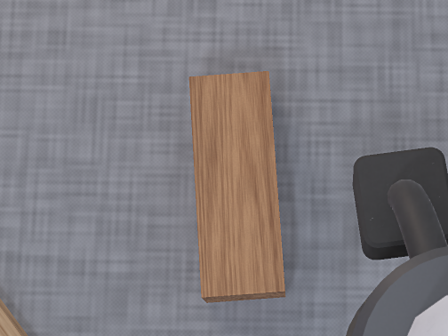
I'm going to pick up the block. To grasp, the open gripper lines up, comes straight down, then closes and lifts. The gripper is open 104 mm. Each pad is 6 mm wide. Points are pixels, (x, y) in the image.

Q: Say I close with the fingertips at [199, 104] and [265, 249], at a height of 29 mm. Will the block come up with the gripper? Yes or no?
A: No
